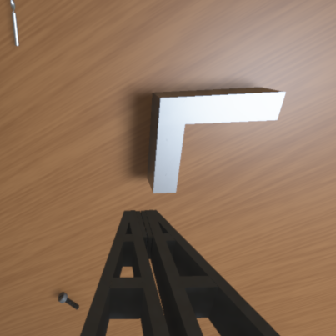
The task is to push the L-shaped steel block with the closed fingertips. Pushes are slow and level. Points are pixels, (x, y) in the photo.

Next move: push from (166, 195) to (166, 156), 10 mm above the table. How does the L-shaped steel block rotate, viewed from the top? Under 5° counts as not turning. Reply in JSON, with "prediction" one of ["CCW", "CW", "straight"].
{"prediction": "CW"}
